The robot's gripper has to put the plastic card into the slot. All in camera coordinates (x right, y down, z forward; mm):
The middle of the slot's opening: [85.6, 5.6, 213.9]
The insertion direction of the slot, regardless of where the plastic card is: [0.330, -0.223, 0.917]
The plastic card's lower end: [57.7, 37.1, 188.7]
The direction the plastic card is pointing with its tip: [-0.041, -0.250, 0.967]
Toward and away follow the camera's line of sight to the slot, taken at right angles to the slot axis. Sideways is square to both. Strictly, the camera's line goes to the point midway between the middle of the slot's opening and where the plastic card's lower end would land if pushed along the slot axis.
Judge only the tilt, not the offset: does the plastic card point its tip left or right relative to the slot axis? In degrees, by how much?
Left, 21.5°
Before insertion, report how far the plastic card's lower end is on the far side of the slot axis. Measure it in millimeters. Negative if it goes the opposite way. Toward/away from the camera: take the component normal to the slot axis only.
+23.5
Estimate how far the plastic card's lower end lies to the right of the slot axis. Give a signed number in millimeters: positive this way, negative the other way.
-17.4
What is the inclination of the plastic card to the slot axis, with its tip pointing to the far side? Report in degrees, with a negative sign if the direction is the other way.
-2.5
